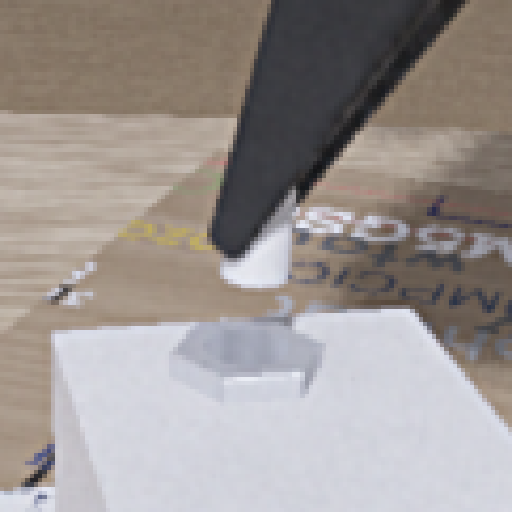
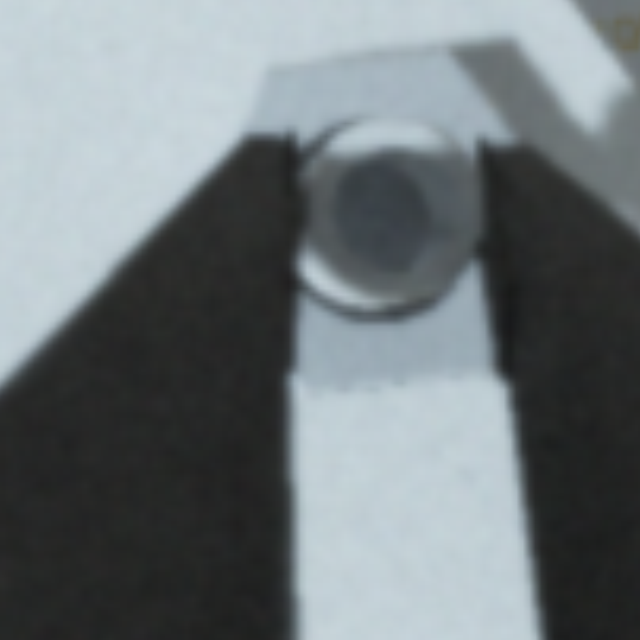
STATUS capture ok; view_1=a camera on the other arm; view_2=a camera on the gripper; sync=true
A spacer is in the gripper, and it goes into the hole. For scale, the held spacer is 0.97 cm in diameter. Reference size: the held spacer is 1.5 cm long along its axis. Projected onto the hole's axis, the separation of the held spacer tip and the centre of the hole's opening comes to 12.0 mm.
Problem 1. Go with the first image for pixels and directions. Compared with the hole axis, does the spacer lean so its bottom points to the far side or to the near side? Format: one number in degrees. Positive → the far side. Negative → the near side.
-2
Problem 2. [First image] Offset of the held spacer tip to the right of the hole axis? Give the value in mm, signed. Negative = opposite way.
0.6
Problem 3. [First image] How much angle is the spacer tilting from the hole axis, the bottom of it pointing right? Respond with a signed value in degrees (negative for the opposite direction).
-2
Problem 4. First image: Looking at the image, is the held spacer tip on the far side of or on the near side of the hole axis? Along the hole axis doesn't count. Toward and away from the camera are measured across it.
near side
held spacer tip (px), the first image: [254, 273]
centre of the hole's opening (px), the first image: [247, 346]
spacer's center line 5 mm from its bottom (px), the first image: [257, 240]
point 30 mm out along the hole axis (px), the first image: [255, 150]
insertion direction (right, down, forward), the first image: [-0.04, 0.88, 0.47]
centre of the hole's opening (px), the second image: [377, 219]
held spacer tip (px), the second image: [371, 221]
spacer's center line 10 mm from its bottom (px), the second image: [388, 212]
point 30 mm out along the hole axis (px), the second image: [406, 176]
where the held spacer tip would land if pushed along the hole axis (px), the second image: [362, 235]
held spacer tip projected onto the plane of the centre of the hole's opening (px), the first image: [251, 350]
